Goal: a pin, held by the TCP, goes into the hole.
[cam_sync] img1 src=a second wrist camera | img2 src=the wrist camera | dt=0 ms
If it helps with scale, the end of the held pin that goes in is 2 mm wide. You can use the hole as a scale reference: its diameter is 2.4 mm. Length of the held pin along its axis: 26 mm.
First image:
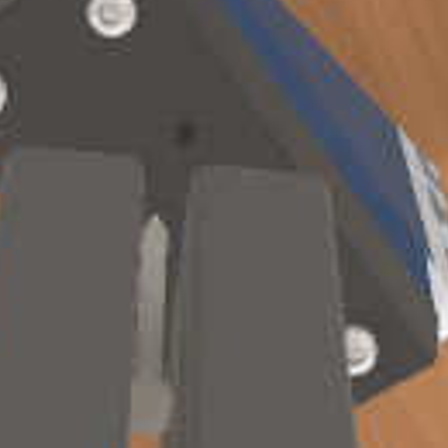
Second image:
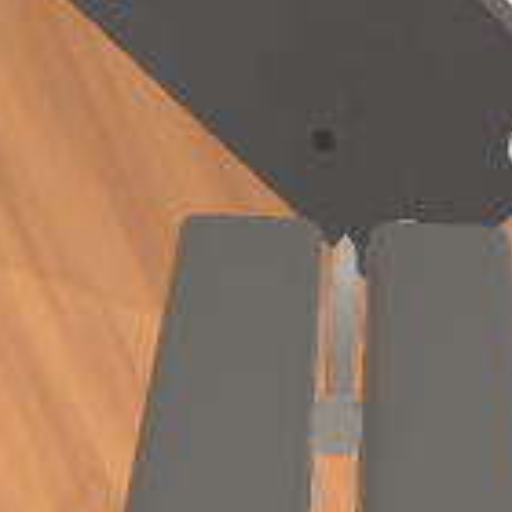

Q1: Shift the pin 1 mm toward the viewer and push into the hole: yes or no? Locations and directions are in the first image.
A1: No. Tilt the pin's tail end 10 degrees to the left and 3 degrees toward the viewer, pivoting on its tip. Then make that move, and guide it straight in.
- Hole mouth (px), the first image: (184, 136)
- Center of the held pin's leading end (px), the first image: (155, 215)
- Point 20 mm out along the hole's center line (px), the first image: (147, 231)
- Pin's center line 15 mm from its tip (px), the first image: (150, 317)
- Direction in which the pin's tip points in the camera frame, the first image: [0.00, -0.33, 0.94]
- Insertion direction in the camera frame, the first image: [0.14, -0.22, 0.96]
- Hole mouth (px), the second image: (323, 140)
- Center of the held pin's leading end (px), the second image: (345, 236)
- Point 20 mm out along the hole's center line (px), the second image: (352, 276)
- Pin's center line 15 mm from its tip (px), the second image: (340, 338)
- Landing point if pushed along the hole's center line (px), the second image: (323, 134)
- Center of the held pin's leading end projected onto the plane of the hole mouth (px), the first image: (183, 143)
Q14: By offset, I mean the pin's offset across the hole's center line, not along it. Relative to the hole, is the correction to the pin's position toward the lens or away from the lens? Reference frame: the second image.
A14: Away from the lens
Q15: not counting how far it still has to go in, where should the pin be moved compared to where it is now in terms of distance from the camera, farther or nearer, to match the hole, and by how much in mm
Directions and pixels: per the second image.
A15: farther, 1 mm
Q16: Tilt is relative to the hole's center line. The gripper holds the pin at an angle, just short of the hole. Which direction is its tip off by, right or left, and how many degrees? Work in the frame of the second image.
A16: Right, 7 degrees
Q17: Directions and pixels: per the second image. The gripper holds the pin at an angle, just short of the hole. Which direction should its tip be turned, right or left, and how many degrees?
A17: Left, 7 degrees
